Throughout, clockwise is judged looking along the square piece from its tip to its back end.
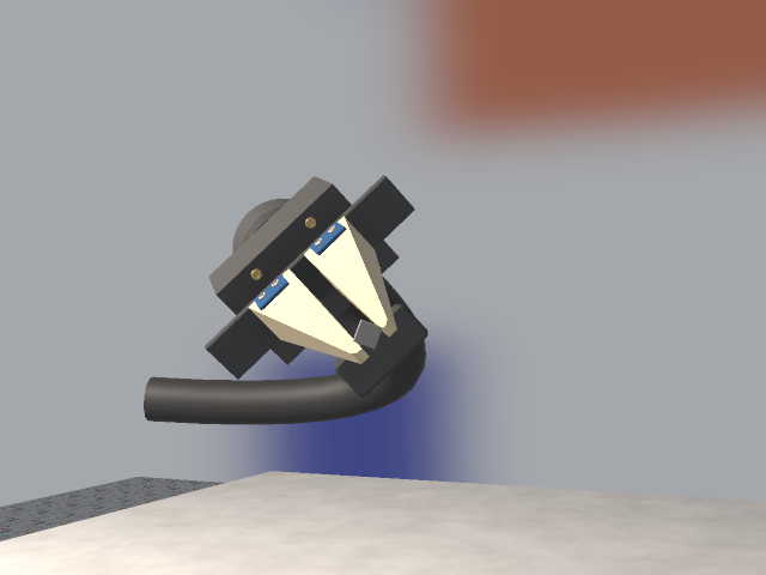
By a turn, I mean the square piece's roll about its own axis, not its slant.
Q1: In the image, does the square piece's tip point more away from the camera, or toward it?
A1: toward
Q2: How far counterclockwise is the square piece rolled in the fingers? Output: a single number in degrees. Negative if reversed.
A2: 26
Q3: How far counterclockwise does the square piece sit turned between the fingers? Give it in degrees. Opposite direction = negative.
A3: 26
